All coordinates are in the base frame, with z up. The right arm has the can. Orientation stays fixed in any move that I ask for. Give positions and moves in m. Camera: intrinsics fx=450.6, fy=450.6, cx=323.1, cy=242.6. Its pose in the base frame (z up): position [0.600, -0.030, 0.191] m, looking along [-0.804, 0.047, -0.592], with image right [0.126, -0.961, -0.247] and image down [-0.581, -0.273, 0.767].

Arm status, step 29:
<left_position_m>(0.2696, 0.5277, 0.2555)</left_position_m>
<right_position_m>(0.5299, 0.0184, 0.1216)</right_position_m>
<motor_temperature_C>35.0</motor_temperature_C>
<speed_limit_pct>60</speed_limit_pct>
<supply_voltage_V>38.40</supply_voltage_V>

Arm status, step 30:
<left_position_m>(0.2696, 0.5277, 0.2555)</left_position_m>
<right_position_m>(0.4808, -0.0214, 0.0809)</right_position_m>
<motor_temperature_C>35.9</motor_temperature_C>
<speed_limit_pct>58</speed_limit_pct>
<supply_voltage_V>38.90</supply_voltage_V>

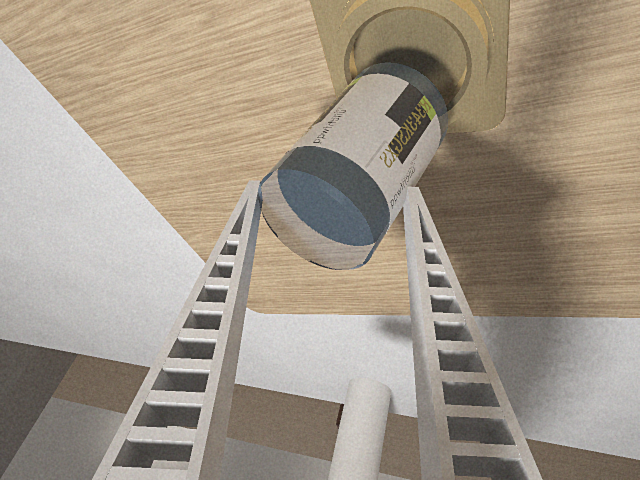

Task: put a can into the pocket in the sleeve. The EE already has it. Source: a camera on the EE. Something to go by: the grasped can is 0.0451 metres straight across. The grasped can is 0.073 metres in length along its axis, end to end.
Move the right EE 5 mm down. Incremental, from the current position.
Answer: (0.0000, 0.0000, -0.0050)
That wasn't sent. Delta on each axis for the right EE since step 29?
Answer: (-0.0491, -0.0398, -0.0407)
